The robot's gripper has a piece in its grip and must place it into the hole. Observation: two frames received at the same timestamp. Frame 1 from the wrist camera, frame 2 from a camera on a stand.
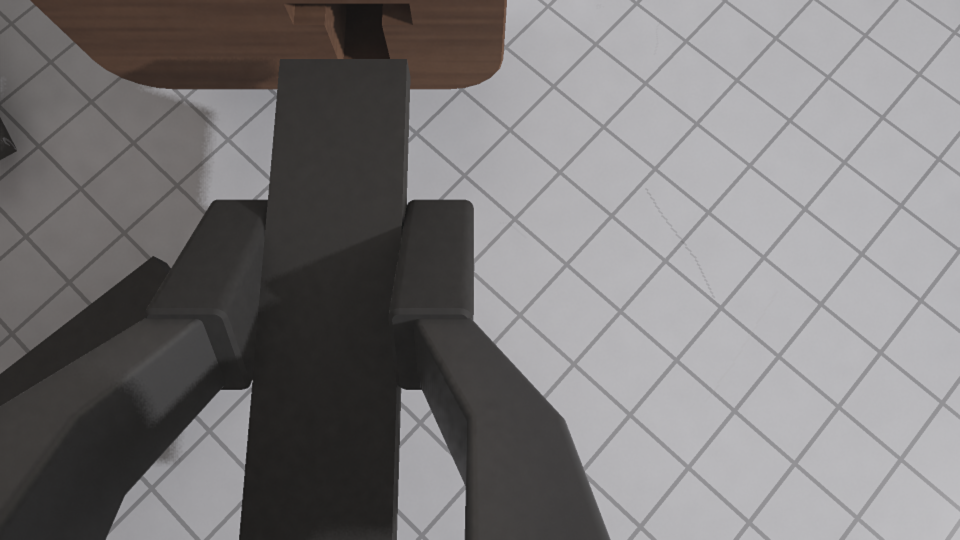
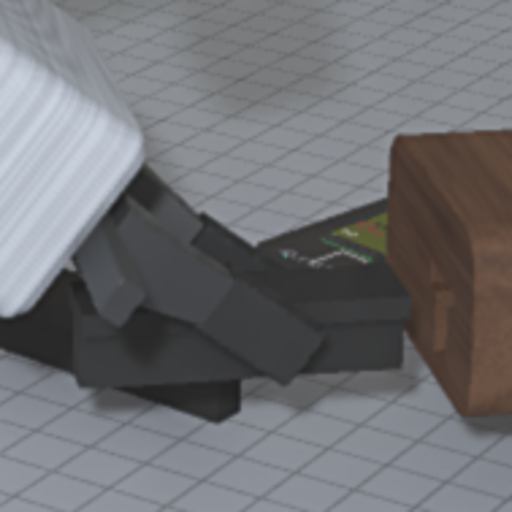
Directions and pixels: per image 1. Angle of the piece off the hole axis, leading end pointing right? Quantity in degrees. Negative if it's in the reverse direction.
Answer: 0
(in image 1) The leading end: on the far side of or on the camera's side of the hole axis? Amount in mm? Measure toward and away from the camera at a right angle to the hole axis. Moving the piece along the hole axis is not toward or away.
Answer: 0 mm
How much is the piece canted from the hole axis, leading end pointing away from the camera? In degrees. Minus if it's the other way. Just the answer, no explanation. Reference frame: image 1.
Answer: 0
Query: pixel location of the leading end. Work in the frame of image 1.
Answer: (355, 91)
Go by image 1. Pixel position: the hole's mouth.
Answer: (358, 40)
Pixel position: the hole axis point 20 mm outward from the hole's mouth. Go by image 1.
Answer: (352, 153)
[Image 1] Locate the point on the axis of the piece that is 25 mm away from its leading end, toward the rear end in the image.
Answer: (347, 240)
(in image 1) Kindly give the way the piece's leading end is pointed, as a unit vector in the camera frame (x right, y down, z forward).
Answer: [0.00, -0.97, 0.24]
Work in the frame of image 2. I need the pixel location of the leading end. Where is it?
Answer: (398, 320)
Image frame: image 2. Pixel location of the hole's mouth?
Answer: (441, 318)
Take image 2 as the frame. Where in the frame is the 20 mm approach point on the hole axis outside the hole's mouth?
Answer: (350, 323)
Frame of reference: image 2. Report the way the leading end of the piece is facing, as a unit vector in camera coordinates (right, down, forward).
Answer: [0.99, -0.04, 0.15]
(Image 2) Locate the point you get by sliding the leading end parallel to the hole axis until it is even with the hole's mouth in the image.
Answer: (441, 317)
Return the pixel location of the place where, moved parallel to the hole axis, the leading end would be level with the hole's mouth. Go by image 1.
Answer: (358, 40)
